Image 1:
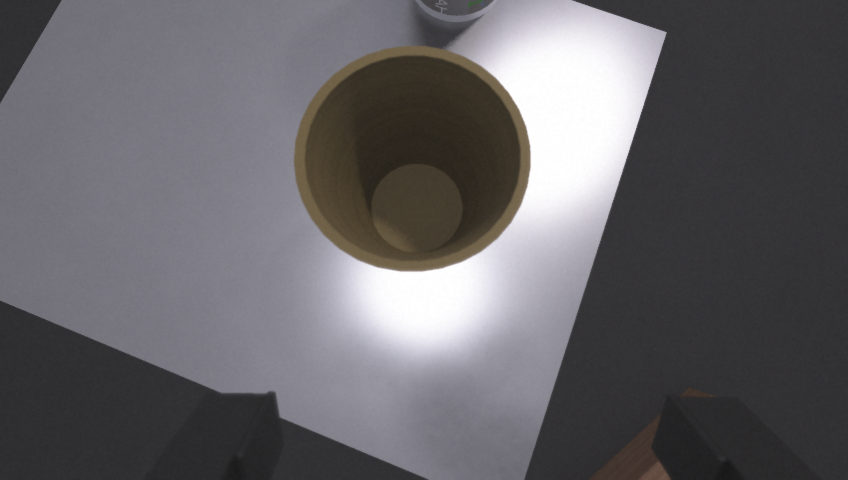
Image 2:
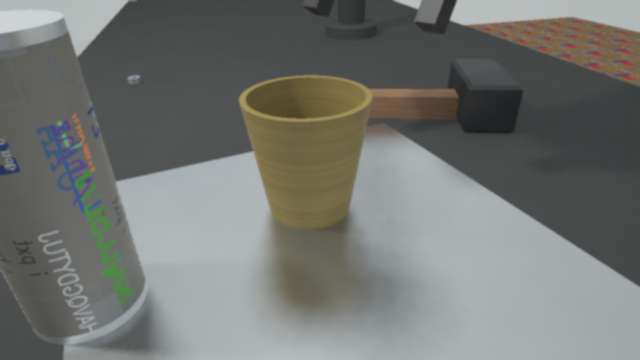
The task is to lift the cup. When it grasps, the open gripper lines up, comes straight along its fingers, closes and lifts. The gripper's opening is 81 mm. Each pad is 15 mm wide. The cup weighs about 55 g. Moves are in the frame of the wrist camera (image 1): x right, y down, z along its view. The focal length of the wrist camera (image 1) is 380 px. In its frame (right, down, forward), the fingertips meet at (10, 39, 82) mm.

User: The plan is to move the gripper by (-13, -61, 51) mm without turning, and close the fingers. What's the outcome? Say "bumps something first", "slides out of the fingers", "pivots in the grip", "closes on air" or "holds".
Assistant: holds
